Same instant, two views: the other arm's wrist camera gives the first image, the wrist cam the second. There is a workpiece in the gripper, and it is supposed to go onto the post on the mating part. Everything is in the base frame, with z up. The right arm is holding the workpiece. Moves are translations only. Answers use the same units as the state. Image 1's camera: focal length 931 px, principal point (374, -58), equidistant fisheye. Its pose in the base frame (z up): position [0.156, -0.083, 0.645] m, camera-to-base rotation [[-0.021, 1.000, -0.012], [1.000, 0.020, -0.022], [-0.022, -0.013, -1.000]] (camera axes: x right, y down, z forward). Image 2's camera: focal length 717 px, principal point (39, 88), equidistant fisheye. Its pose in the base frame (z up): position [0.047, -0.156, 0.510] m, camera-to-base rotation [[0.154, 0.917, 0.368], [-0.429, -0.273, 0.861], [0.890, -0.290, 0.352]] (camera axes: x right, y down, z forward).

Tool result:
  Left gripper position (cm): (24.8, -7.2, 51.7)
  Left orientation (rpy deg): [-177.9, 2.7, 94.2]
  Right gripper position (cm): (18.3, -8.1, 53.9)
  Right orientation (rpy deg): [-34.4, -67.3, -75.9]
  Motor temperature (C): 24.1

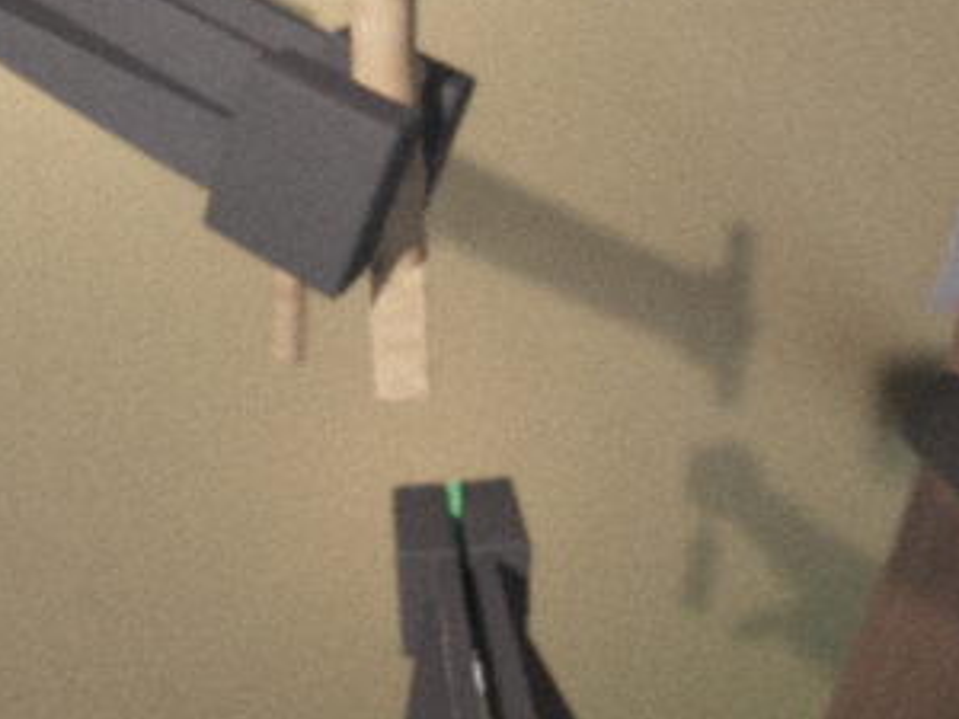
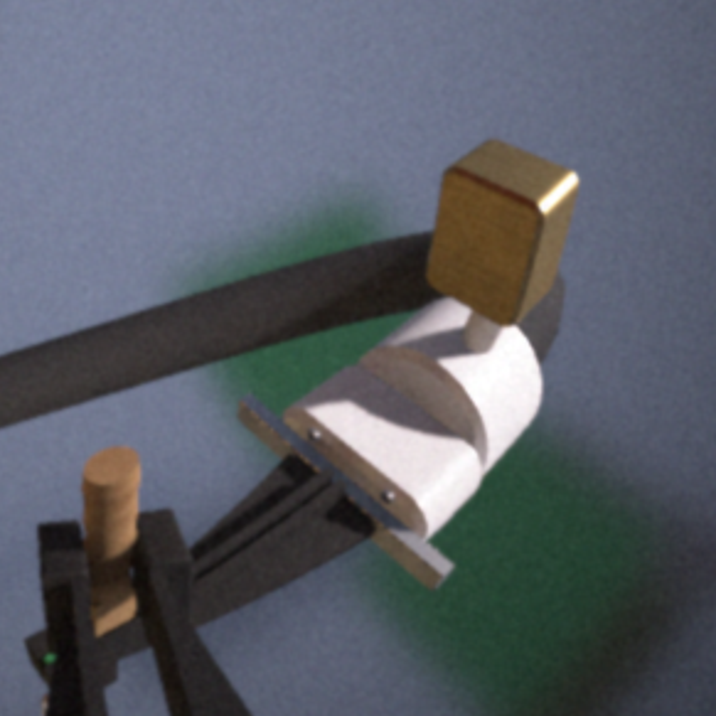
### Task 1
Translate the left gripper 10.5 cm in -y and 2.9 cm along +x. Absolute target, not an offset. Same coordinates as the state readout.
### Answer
(27.7, -17.7, 51.7)

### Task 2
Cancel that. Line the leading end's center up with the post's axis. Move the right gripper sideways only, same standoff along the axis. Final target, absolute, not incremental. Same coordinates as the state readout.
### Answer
(18.2, -7.4, 52.8)
